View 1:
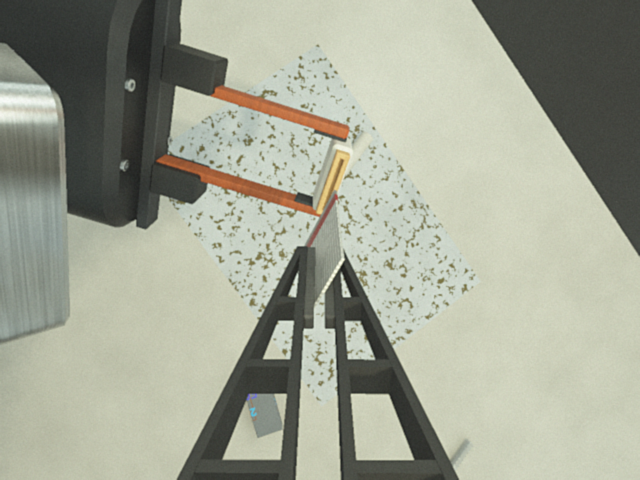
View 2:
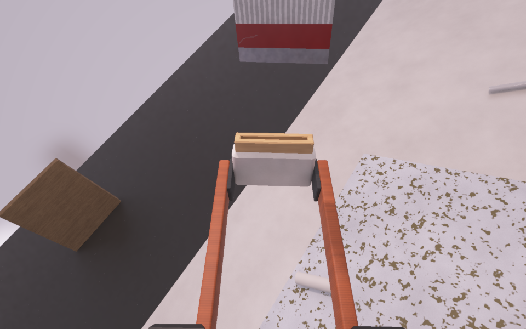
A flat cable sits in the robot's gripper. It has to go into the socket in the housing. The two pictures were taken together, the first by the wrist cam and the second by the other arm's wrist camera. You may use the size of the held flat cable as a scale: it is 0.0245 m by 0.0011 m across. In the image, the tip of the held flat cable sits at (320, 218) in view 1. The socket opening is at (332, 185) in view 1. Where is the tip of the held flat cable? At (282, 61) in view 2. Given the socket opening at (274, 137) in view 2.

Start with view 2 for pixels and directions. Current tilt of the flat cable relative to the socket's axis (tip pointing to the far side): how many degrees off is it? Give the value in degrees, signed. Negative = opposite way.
1

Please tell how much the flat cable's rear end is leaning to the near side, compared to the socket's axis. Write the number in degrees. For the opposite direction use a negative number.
1

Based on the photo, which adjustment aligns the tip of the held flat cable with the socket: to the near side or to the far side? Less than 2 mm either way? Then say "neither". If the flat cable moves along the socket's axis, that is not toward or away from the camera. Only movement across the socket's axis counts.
Far side

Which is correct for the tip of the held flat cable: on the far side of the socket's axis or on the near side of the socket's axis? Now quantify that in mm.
4.9 mm to the near side

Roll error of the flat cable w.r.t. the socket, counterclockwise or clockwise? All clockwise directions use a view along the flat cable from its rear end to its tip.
Clockwise

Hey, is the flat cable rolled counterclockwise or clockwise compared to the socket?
Clockwise

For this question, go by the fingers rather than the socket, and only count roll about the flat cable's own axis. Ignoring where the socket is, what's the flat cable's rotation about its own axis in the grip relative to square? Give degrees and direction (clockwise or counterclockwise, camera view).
26° clockwise

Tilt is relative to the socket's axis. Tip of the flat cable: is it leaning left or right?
Right.
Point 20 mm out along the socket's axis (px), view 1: (333, 205)
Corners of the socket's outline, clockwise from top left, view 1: (340, 158), (344, 159), (325, 211), (321, 210)
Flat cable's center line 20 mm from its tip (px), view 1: (320, 244)
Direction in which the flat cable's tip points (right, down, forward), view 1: [-0.01, -0.42, 0.91]
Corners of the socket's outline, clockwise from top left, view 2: (240, 135), (307, 136), (307, 139), (240, 138)
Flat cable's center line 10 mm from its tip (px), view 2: (282, 23)
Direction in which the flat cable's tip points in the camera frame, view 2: [0.06, 0.69, 0.72]
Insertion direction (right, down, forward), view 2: [0.01, 0.70, 0.71]
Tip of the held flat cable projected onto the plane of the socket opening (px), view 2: (278, 146)
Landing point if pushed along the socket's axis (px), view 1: (320, 186)

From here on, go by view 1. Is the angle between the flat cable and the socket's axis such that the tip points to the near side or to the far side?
Far side

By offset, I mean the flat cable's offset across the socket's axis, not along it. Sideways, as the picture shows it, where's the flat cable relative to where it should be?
Too far left

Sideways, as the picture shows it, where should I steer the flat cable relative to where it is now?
Further right
